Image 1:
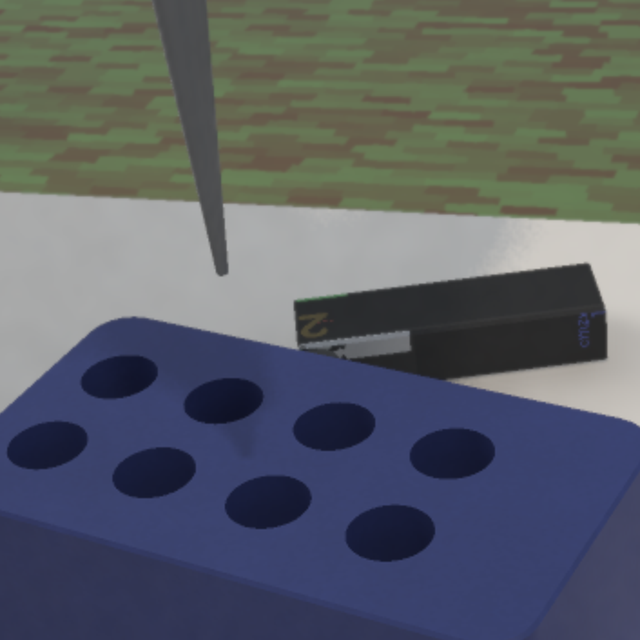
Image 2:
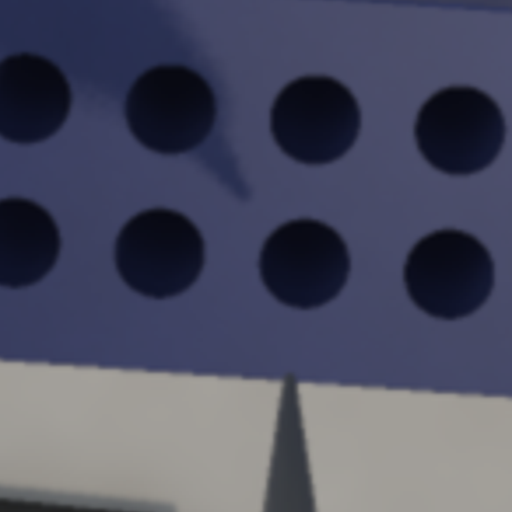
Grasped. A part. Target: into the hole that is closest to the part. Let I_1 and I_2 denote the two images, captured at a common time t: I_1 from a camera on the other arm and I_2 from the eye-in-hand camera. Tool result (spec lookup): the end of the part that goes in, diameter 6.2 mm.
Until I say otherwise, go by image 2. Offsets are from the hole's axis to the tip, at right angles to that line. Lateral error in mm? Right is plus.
-1 mm
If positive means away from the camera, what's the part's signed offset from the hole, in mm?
-1 mm
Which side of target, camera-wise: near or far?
Near.
